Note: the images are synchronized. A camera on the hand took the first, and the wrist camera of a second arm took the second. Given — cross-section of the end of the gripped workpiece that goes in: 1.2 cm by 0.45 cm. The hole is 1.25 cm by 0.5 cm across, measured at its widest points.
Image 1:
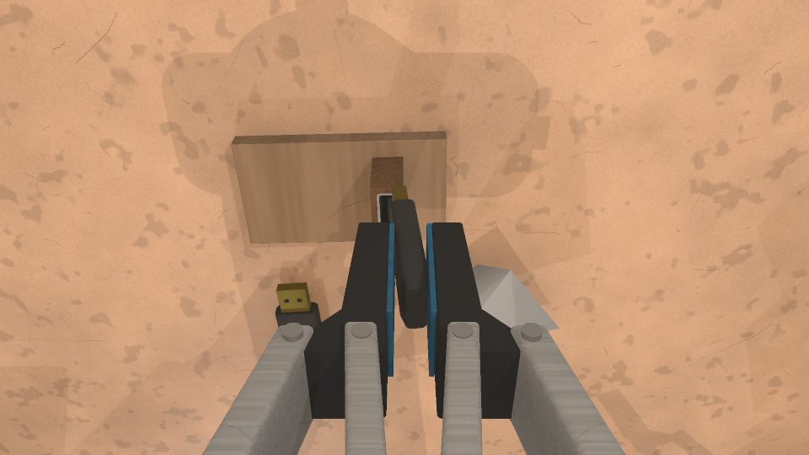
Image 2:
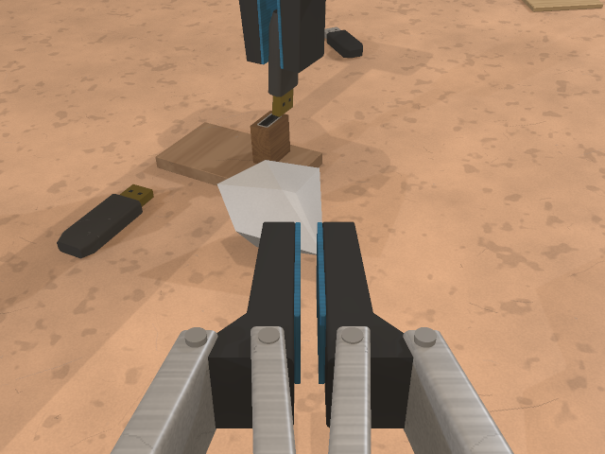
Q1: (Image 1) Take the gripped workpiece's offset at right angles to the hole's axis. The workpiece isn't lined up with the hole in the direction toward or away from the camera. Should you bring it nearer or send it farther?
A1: Farther
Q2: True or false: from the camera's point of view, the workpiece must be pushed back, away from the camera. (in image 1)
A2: True
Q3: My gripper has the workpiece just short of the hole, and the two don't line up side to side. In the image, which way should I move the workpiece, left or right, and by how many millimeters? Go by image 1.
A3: Left, 3.7 mm
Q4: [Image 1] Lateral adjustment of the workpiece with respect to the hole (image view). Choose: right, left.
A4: Left
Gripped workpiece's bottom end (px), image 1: [399, 201]
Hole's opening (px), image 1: [387, 211]
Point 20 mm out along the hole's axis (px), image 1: [386, 247]
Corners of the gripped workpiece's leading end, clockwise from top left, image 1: [391, 185], [406, 185], [406, 216], [392, 217]
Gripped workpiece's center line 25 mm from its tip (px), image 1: [406, 247]
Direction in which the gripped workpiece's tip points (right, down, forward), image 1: [-0.09, -0.57, 0.82]
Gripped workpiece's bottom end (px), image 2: [282, 111]
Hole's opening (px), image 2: [269, 120]
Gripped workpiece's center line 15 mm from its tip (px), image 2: [283, 83]
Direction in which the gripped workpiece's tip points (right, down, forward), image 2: [-0.04, 0.77, 0.63]
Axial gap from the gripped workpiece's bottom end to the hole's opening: 3.2 mm
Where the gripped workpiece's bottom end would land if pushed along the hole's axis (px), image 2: [282, 117]
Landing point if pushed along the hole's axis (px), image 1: [399, 196]
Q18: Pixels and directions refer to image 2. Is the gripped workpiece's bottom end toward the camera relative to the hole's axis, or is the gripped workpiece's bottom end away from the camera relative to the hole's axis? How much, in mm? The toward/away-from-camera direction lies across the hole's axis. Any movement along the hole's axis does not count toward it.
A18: 2.6 mm away
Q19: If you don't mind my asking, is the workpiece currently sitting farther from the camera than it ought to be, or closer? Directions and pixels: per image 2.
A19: farther
